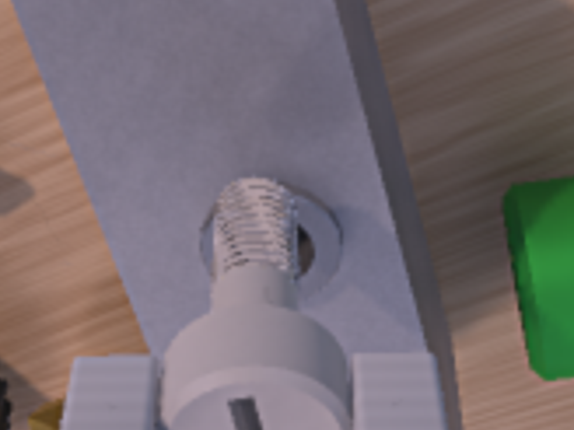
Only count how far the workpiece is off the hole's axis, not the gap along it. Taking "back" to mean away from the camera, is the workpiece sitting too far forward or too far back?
too far forward
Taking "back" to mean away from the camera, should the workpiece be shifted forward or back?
back
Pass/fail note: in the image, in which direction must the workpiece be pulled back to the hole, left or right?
Right
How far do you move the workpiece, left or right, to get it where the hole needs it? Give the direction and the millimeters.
2.4 mm right
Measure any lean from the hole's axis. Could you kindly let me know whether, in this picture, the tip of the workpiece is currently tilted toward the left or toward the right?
The tip is tilted toward the left.
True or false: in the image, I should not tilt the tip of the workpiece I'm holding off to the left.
True
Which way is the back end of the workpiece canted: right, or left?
It's canted right.
